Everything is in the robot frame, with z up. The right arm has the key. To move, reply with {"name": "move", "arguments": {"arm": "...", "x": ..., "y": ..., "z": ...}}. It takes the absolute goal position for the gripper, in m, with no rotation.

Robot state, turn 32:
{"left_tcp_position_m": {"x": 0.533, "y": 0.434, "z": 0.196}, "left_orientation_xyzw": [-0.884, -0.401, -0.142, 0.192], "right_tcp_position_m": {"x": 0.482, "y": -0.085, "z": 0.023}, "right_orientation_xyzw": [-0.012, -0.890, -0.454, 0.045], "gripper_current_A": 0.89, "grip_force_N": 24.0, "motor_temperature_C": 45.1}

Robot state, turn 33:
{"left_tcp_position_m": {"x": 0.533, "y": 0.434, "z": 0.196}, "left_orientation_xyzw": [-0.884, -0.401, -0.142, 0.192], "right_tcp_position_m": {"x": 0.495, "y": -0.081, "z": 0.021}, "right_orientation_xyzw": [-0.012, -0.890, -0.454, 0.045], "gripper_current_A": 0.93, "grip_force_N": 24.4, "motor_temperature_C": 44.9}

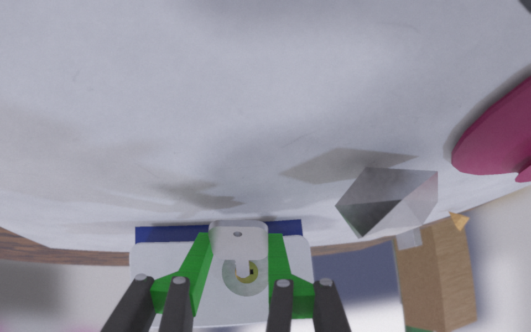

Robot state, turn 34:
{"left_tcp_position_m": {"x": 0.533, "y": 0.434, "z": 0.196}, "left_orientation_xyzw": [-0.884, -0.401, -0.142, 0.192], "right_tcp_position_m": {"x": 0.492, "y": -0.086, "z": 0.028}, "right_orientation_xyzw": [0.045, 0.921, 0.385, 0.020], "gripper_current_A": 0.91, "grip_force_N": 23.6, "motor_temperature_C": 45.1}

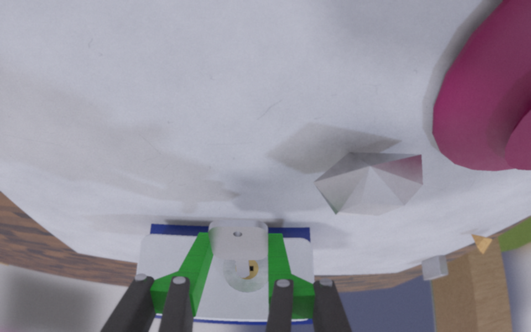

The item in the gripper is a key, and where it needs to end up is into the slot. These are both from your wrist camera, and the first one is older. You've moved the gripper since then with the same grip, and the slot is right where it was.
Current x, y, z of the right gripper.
{"x": 0.492, "y": -0.086, "z": 0.028}
